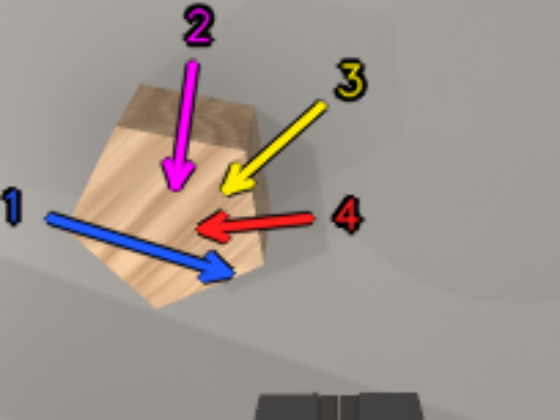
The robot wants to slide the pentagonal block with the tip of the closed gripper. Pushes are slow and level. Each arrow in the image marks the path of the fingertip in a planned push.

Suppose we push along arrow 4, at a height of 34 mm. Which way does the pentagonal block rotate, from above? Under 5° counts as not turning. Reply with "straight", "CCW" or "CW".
CW
